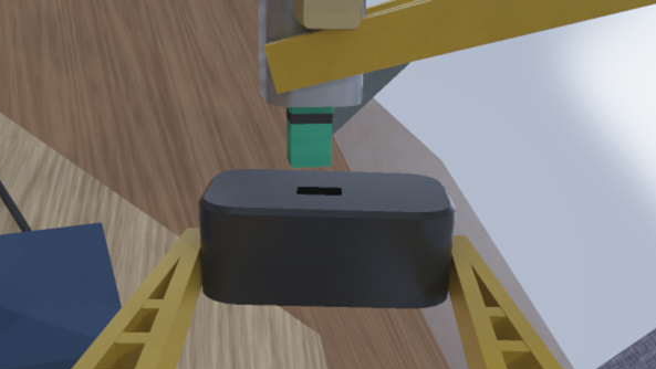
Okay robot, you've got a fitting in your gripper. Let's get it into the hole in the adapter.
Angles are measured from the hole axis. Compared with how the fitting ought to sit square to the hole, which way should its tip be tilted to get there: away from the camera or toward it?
Toward it
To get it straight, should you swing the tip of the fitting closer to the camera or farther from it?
closer
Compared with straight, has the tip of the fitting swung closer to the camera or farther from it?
farther
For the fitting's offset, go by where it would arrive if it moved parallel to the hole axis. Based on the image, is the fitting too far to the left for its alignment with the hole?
Yes
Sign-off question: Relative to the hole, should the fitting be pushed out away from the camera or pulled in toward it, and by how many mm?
Out away from the camera, 1 mm
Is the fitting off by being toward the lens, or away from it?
Toward the lens, 1 mm.
